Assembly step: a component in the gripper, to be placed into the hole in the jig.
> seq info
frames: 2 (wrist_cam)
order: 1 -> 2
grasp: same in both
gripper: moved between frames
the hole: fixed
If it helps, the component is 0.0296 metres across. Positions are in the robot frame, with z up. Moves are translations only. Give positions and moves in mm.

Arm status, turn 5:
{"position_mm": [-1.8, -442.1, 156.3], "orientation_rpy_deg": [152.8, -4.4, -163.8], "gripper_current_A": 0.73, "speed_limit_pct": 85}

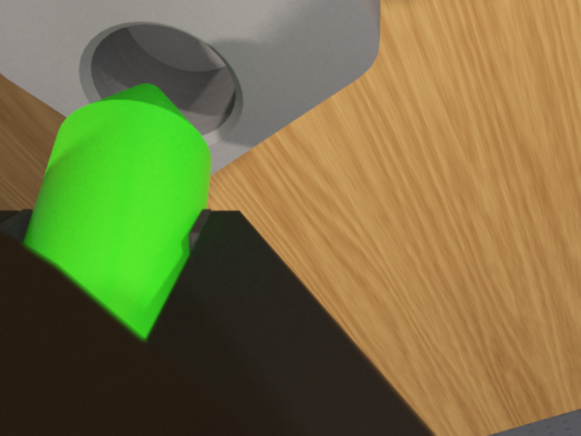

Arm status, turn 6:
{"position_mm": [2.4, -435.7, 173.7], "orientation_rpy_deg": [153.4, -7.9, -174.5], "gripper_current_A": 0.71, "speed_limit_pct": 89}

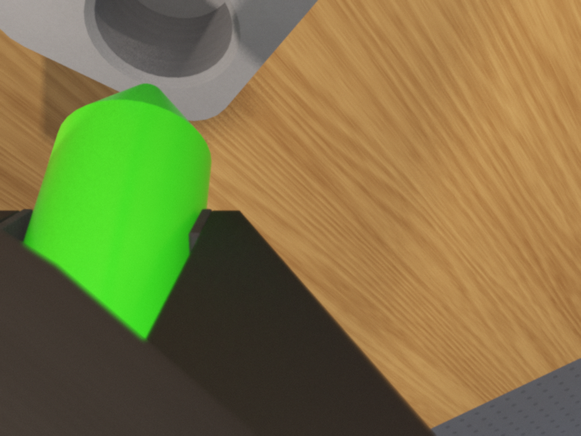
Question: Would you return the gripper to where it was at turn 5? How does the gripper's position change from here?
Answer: [-4.2, -6.4, -17.4]

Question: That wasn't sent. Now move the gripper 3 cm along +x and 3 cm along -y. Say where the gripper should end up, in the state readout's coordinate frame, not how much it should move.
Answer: [32.4, -465.7, 173.7]
